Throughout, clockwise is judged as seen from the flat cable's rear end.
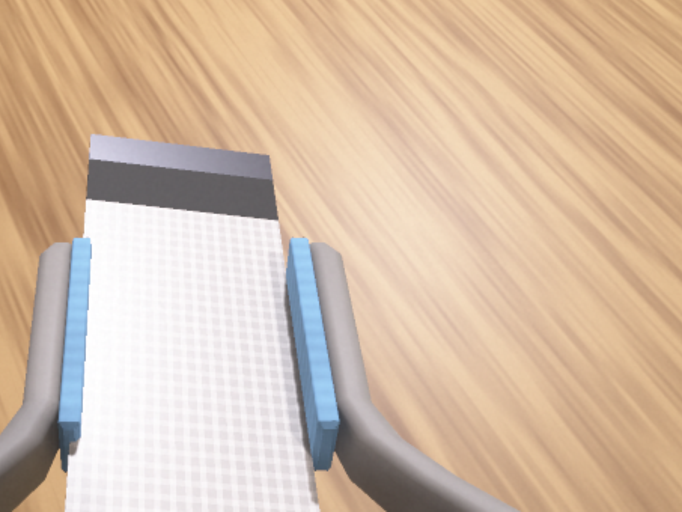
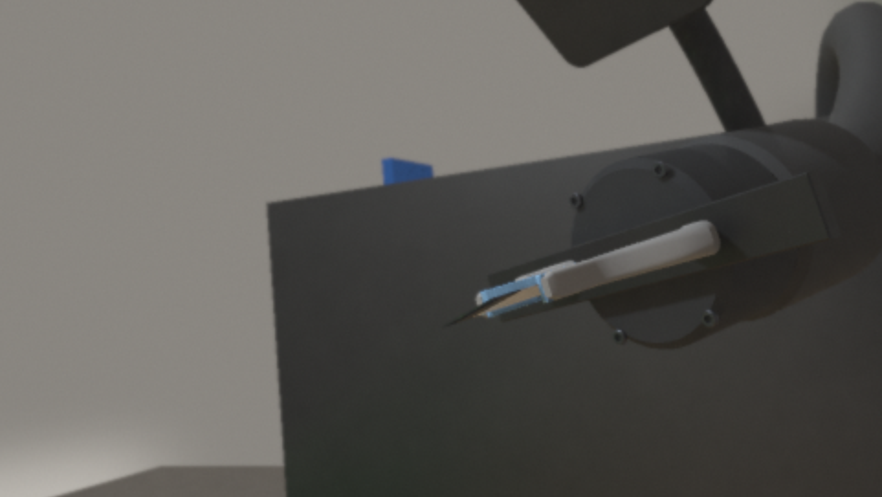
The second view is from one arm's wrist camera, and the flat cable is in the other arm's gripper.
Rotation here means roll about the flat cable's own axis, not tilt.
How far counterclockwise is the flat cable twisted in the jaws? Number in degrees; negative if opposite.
-9
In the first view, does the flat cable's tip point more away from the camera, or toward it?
Away
